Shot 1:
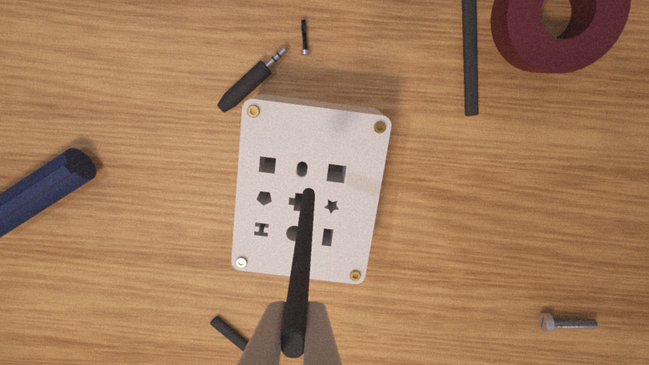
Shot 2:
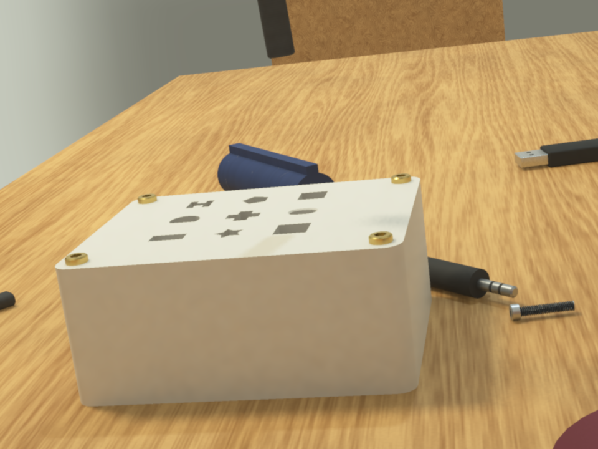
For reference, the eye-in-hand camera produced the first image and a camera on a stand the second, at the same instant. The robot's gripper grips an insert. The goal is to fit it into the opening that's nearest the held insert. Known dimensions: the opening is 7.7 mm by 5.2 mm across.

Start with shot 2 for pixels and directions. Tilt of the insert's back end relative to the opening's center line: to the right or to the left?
left

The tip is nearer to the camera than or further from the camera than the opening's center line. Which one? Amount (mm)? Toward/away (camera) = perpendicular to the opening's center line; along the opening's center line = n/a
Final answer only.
nearer, 4.8 mm

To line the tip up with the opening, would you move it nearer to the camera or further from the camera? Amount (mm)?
further, 4.8 mm

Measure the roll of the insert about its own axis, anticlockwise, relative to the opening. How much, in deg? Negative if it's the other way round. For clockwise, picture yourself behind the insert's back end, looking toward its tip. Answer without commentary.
+7.2

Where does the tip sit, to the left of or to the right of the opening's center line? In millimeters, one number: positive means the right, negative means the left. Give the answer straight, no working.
-0.5

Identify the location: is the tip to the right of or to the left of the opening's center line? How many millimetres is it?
left, 0.5 mm
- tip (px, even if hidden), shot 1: (308, 196)
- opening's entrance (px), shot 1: (302, 169)
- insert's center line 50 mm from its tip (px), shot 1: (301, 260)
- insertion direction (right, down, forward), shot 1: [0.01, -0.28, 0.96]
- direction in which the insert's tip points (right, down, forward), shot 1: [0.01, -0.33, 0.94]
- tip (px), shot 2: (281, 56)
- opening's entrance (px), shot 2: (302, 211)
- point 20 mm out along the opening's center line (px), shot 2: (294, 140)
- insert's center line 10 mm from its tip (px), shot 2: (274, 17)
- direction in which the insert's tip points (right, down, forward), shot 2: [0.18, 0.95, 0.25]
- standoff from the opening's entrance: 43.5 mm
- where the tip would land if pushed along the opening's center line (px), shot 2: (301, 215)
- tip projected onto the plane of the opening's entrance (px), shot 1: (311, 169)
